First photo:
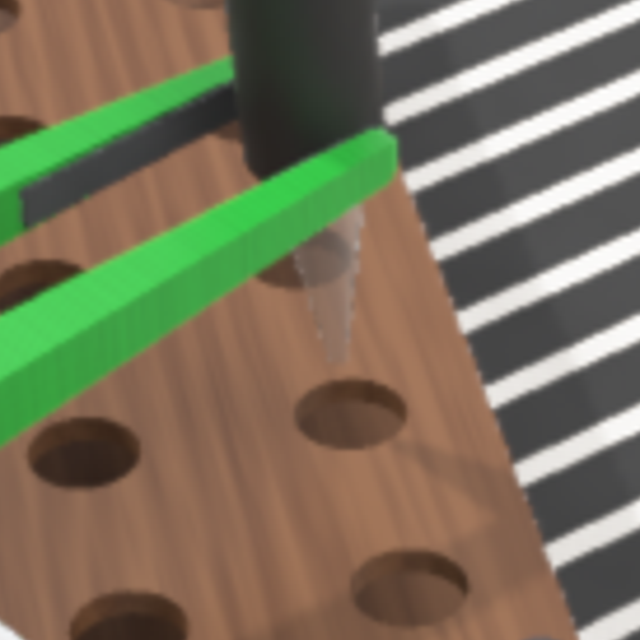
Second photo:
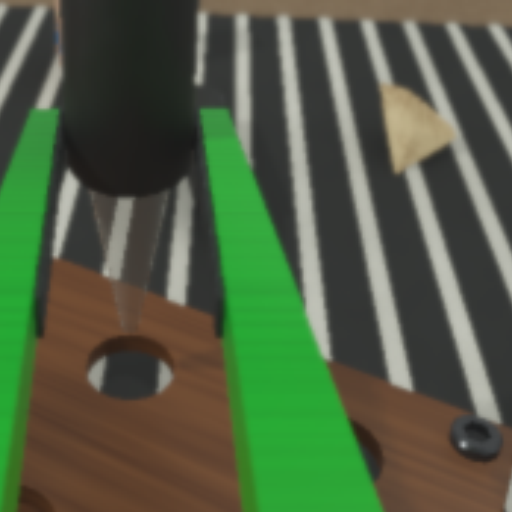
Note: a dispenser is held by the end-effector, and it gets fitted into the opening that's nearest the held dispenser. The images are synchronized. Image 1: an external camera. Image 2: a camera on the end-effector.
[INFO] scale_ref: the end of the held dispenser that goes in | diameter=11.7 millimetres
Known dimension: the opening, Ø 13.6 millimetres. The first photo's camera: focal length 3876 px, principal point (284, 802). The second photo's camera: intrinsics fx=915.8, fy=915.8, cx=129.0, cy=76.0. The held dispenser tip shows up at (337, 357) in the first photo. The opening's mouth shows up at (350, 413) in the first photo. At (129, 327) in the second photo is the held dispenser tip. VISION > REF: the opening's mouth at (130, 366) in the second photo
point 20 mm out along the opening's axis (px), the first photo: (348, 279)
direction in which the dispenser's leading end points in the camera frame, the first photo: [0.09, 0.67, 0.74]
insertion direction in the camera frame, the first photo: [0.03, 0.71, 0.70]
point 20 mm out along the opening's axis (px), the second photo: (130, 262)
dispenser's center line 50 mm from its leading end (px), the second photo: (129, 28)
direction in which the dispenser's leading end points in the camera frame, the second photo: [0.00, 0.85, 0.53]
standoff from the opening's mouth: 9.5 mm
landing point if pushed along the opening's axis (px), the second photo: (129, 374)
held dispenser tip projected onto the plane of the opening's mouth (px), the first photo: (339, 420)

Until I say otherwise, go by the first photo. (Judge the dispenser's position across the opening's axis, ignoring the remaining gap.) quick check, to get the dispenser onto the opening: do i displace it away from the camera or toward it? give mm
away from the camera, 1.1 mm

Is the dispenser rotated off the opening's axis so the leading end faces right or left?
right

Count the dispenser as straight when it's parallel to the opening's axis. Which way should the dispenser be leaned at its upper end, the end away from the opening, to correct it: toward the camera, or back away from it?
Back away from it

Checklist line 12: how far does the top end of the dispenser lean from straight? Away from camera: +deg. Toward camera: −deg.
-3°
